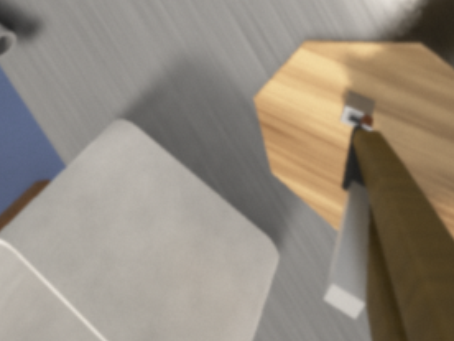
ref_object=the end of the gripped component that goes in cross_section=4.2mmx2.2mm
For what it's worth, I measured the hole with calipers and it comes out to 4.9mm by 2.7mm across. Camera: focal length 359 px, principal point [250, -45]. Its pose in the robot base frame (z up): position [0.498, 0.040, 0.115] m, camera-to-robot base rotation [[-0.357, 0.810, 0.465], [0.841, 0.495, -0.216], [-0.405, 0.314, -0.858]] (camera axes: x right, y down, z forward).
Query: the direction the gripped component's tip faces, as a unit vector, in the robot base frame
[0.04, -0.02, -1.00]

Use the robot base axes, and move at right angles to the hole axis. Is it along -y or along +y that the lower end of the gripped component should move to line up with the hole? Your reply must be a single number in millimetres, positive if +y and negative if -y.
-2.5

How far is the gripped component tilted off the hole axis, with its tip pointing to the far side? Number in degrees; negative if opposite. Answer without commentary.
2

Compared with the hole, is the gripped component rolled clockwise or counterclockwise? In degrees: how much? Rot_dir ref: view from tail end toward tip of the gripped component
Hard to tell from this view: probably between 12° clockwise and 29° counterclockwise. A closer look or another angle would help.

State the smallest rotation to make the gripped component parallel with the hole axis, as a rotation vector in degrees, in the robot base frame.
[1, 2, 0]

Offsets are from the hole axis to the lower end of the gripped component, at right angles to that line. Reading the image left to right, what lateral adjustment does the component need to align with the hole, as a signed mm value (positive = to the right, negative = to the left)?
-3.8 mm

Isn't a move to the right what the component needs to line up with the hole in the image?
No

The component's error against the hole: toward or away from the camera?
Toward

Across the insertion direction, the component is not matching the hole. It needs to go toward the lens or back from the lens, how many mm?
Back from the lens, 2.9 mm.
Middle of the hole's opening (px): [355, 120]
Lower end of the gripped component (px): [367, 117]
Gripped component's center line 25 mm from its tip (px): [359, 179]

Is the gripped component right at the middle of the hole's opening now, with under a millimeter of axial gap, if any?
Yes
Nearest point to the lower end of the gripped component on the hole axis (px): [355, 120]
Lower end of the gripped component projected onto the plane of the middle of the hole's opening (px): [368, 117]
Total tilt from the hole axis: 2°
